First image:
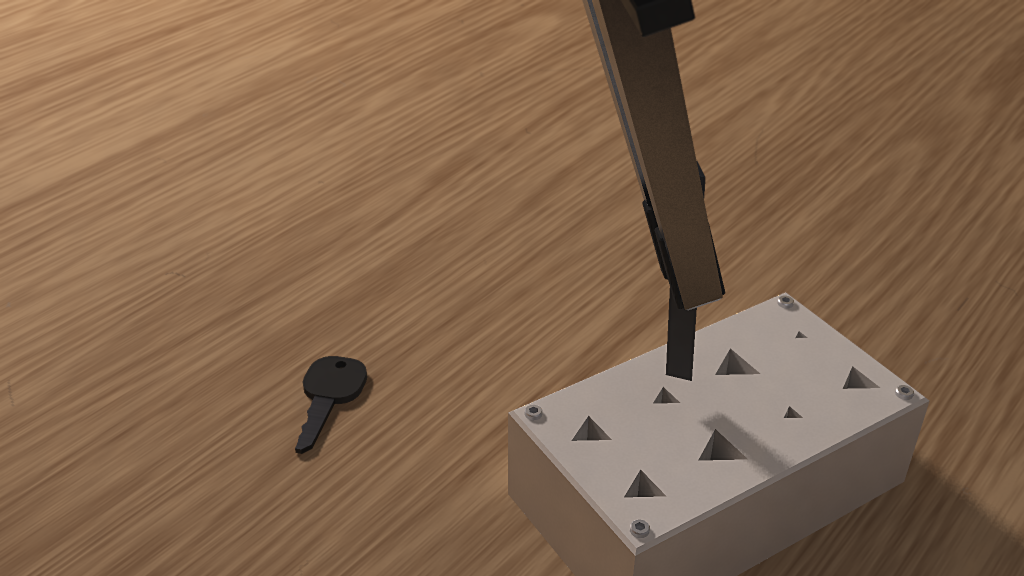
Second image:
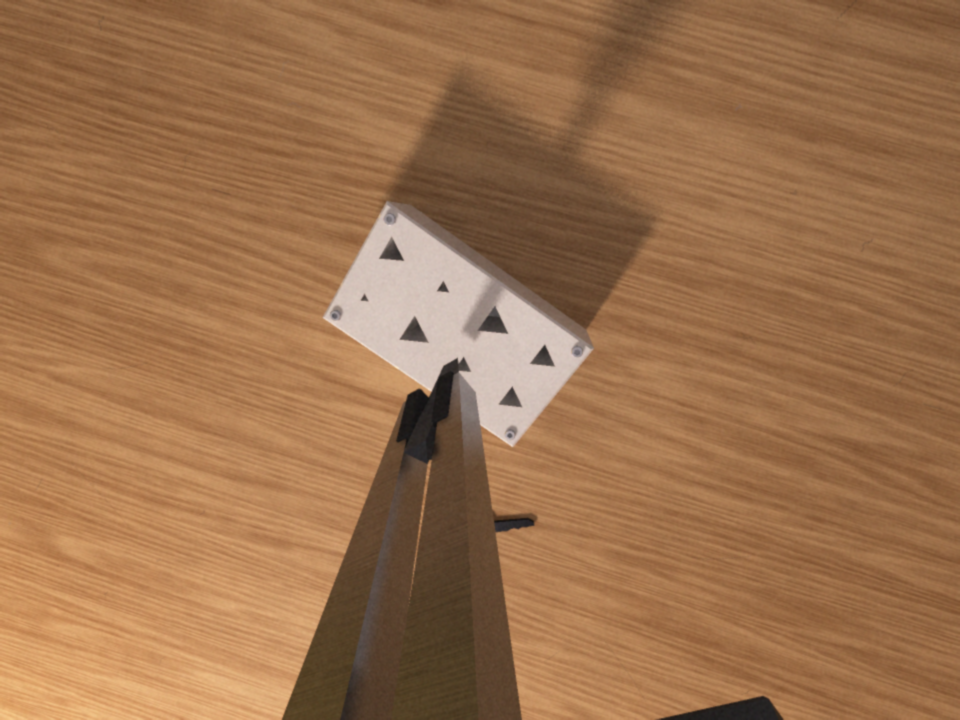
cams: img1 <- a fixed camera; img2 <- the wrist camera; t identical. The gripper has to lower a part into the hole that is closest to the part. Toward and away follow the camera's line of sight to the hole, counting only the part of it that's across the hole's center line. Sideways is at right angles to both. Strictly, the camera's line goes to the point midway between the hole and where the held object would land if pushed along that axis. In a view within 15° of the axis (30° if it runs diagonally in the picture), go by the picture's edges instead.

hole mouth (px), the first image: [665, 397]
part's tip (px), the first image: [680, 372]
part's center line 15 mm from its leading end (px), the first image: [683, 335]
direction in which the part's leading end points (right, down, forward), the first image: [0.05, 0.77, 0.64]
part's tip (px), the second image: [453, 365]
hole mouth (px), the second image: [463, 366]
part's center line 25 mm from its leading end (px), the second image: [444, 387]
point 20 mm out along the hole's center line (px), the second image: [454, 380]
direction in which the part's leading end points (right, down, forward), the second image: [0.07, -0.33, 0.94]
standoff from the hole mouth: 8.9 mm
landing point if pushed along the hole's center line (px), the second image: [457, 359]
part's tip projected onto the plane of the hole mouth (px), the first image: [678, 394]
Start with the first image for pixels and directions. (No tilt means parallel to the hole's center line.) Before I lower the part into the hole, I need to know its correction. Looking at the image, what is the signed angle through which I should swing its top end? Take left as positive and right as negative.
-3°
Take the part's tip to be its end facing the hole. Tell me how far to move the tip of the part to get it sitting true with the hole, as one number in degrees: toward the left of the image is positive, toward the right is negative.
3°
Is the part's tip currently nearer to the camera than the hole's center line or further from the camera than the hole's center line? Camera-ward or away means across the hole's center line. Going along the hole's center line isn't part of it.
further
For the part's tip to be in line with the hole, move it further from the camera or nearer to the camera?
nearer
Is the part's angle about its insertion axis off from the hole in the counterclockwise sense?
No.
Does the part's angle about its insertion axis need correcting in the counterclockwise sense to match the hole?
Yes.
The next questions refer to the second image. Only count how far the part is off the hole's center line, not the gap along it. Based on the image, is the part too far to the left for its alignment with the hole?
Yes
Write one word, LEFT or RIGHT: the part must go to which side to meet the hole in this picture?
RIGHT
